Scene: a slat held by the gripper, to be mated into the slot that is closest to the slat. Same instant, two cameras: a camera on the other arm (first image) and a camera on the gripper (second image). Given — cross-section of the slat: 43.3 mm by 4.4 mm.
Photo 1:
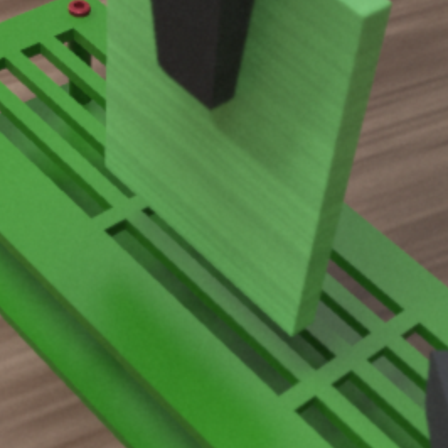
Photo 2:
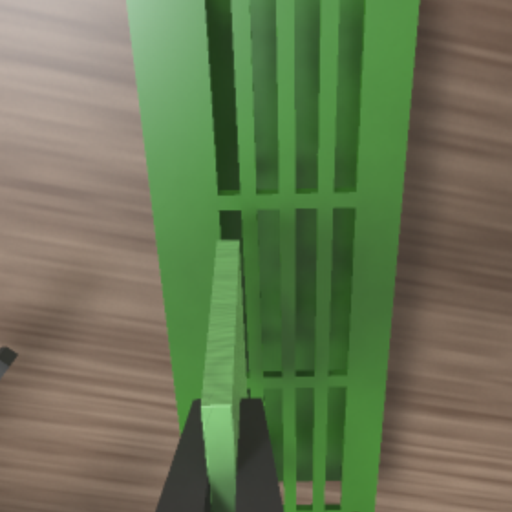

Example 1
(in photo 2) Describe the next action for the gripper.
It's lined up and straight, so push it straight in.
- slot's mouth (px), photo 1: (198, 302)
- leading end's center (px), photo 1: (204, 242)
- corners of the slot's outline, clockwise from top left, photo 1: (103, 230), (125, 218), (300, 381), (278, 396)
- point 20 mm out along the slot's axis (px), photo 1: (208, 214)
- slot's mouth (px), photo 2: (235, 300)
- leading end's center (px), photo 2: (233, 333)
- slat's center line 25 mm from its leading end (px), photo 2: (230, 403)
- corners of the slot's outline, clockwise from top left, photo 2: (218, 210), (241, 210), (249, 378), (230, 378)
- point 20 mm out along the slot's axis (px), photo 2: (232, 348)
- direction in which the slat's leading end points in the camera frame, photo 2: [-0.02, -0.63, 0.78]
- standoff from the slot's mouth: 14 mm
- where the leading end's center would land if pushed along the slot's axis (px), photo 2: (235, 300)
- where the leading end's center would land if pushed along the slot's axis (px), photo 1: (198, 302)
